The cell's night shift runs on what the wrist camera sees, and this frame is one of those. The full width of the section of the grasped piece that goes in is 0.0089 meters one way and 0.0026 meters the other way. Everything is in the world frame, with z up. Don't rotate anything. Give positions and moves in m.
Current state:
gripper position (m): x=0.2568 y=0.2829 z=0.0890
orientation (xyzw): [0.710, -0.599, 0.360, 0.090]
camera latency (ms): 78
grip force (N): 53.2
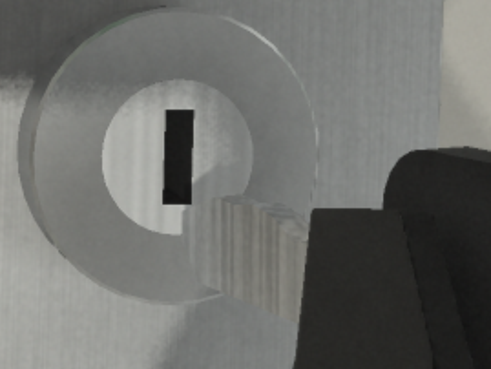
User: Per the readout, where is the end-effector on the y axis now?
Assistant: 0.2829

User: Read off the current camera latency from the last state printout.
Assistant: 78 ms

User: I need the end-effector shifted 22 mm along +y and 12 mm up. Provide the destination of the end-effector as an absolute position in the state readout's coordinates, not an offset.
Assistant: x=0.2568 y=0.3049 z=0.1010
